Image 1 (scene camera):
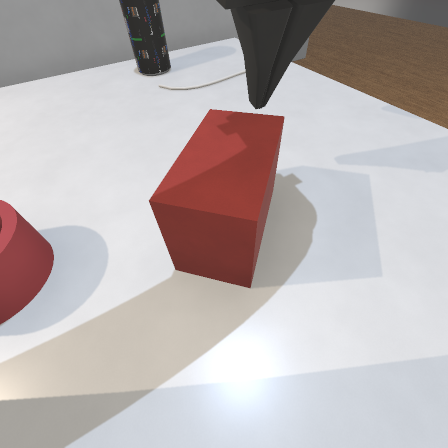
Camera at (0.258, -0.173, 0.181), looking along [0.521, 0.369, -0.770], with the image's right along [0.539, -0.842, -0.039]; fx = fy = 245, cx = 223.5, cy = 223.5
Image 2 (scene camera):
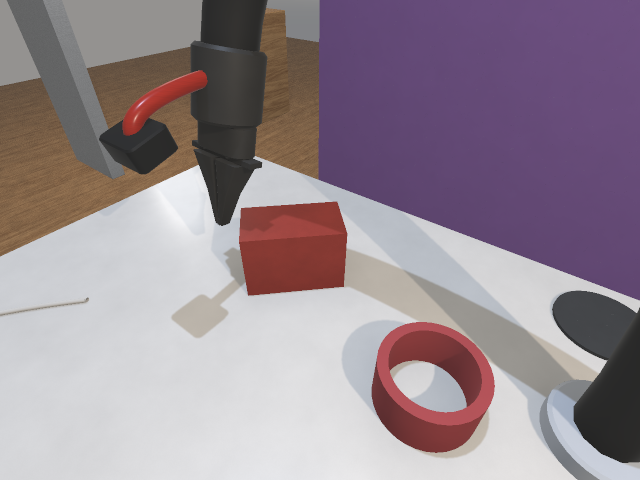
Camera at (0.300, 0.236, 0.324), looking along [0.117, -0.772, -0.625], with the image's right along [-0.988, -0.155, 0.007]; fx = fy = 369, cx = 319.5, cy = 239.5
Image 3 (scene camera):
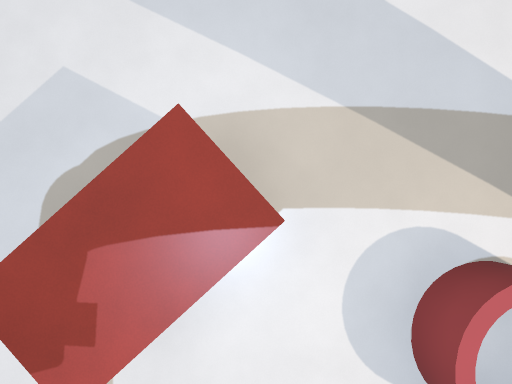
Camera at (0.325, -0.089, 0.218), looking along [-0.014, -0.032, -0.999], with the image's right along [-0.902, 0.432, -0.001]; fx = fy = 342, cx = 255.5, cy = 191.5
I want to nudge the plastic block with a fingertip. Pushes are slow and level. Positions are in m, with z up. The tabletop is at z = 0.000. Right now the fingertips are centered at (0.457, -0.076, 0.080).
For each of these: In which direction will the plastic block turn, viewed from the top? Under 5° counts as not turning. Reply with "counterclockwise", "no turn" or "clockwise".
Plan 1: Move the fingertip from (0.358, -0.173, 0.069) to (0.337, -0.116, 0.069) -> clockwise
